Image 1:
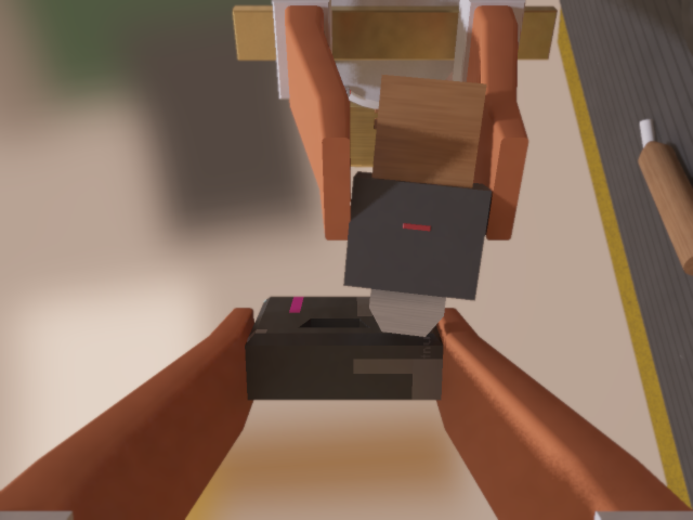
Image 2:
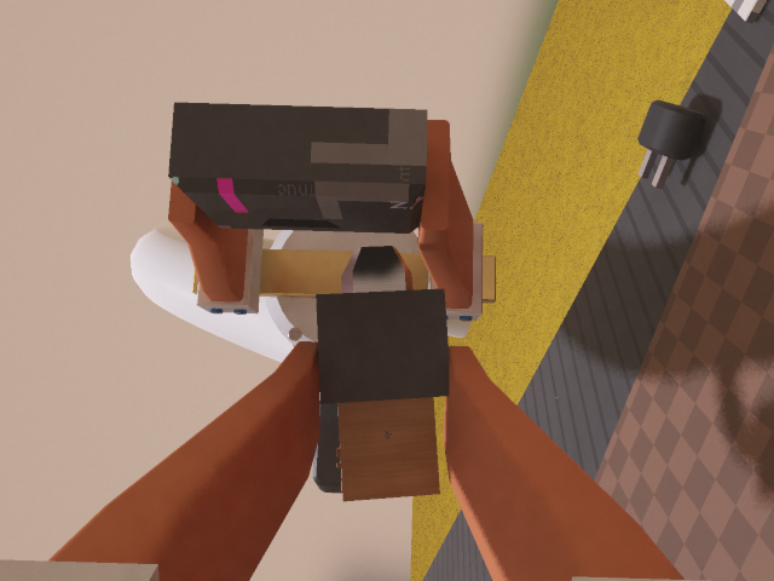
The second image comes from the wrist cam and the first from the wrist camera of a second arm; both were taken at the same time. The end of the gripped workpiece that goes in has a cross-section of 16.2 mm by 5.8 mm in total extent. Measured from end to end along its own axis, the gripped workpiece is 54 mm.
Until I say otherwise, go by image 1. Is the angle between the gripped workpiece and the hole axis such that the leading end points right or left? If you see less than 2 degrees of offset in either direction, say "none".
Left

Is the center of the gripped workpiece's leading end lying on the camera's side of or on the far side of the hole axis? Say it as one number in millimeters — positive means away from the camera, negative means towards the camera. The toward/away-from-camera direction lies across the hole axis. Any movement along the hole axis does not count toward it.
-11

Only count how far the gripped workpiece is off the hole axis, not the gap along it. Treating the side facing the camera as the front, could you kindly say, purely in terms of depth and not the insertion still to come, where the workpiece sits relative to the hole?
In front of it

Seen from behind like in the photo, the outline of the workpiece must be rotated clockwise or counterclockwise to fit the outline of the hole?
counterclockwise

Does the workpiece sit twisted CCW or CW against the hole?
It sits twisted 5° CW.
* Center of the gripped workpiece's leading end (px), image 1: x=403, y=331
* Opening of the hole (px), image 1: x=334, y=323
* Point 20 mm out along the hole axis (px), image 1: x=333, y=242
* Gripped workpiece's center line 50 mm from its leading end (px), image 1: x=431, y=100
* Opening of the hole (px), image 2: x=299, y=223
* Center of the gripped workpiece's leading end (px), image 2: x=376, y=247
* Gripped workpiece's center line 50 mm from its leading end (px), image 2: x=389, y=476
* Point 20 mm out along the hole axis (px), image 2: x=295, y=318
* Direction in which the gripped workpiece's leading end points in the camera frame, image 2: [-0.06, -0.99, 0.14]
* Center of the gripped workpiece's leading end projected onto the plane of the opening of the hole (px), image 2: x=376, y=237
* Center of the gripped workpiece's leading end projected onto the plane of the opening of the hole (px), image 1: x=403, y=341
